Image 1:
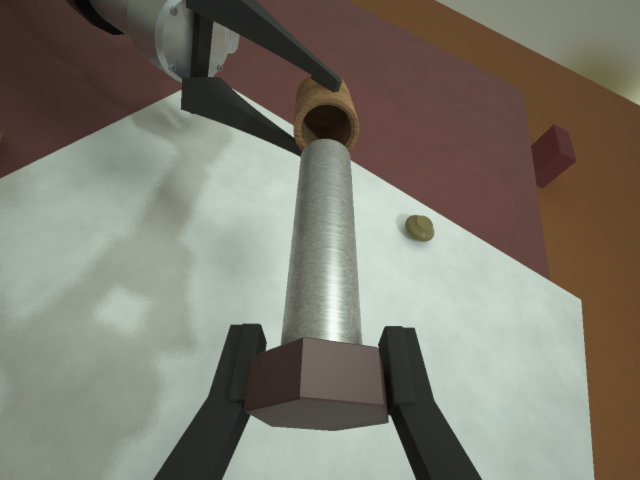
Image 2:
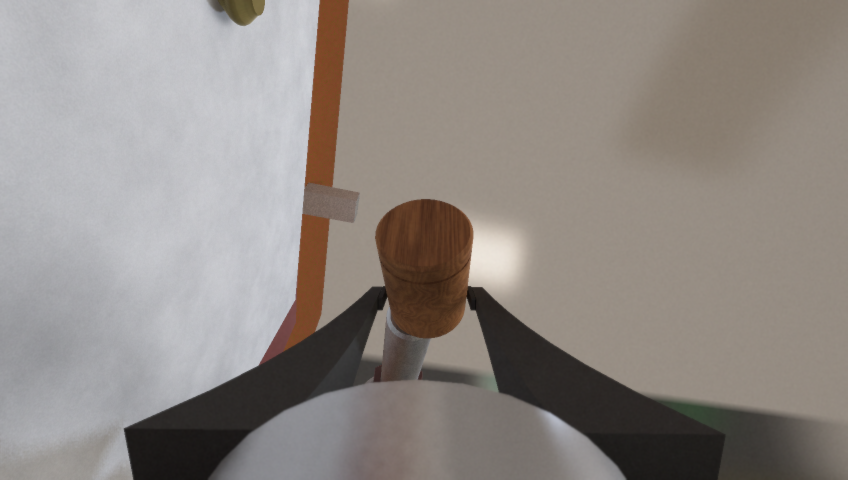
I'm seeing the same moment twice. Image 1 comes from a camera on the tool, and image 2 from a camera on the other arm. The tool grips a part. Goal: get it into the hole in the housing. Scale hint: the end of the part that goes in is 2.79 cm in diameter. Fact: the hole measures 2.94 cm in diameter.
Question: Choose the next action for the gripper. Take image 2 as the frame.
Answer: Swing the part's tail end 9.3 degrees right, pivoting on its leading end. Shift the part 8.8 mm right and 2.8 mm closer to the camera. Then slide it straight in.
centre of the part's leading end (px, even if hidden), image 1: (325, 158)
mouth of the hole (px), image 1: (326, 131)
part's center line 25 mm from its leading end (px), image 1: (325, 188)
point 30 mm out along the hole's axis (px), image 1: (329, 155)
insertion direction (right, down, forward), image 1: [-0.05, -0.65, 0.76]
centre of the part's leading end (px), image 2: (411, 315)
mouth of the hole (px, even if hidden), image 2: (427, 303)
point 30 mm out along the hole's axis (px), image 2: (428, 330)
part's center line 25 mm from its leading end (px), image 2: (407, 335)
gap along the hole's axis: 15.5 mm
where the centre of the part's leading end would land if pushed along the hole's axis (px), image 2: (410, 300)
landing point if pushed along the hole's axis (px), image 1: (324, 146)
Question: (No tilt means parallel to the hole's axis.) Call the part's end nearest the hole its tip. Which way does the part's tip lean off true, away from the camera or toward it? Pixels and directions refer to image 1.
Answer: Toward
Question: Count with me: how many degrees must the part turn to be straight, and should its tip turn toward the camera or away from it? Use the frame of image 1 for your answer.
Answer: 8.4 degrees, away from the camera.
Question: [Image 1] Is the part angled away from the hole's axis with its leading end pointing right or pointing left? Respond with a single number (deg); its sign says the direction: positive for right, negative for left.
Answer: +4.0
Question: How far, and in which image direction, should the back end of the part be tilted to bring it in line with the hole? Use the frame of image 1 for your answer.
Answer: 4.0° to the right
